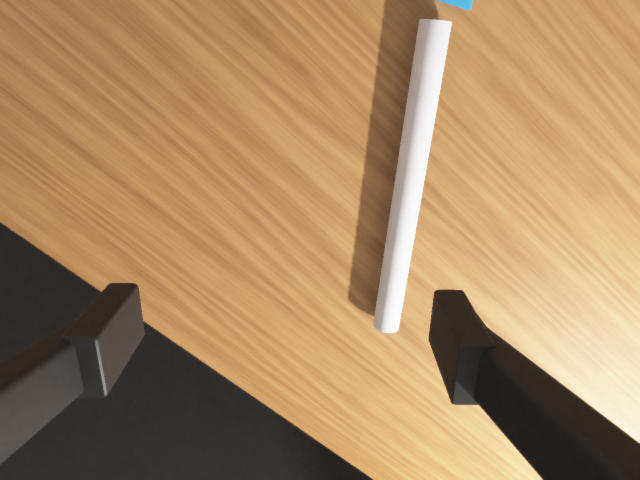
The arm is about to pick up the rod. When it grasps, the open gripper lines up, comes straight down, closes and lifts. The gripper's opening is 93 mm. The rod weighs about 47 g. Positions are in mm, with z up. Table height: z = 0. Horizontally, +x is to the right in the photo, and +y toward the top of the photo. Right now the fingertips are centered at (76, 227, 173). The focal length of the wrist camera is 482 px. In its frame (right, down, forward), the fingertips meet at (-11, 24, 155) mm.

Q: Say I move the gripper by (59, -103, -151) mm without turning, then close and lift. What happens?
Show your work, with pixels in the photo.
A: Open fingertips: (323, 329) and (458, 332)
Their height above the table: 22 mm
Way in: clear.
Between the pads: nothing. They close 4 mm short of it.
Answer: The fingers miss it, and close on air.
